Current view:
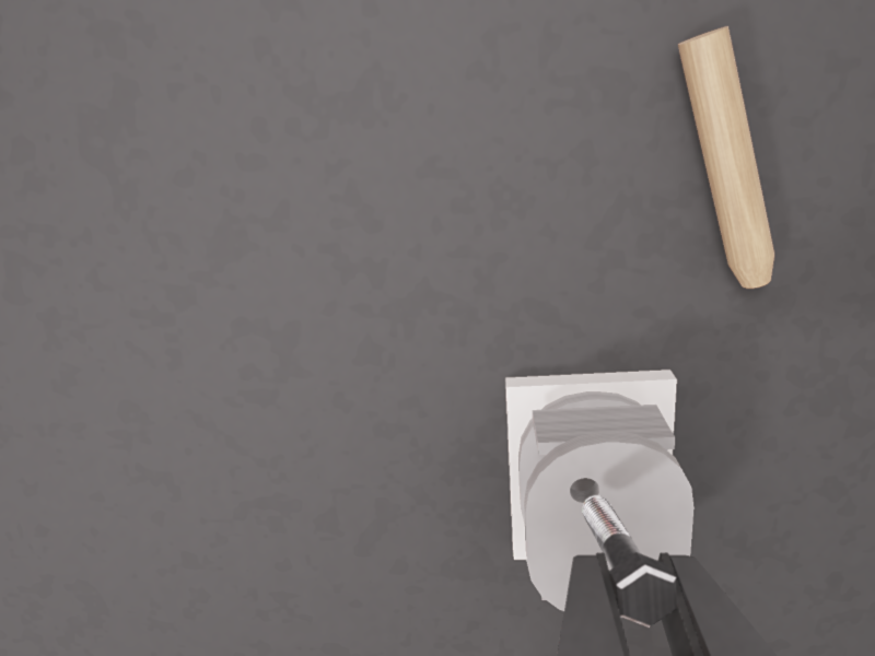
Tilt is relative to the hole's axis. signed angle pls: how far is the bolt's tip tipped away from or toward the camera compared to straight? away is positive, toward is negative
+9.5°

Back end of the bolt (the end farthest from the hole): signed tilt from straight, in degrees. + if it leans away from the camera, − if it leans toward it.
-9.5°

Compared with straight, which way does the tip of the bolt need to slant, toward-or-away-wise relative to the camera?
Toward the camera

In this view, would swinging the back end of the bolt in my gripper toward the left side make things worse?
No

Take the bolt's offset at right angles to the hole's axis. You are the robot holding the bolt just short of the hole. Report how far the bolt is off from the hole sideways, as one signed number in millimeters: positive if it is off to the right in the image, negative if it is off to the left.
+1.2 mm

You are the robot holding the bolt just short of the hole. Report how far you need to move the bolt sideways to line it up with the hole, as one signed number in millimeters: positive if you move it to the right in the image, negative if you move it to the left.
-1.2 mm

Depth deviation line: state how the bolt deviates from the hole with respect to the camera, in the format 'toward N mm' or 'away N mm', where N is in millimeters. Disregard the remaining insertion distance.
away 0.7 mm
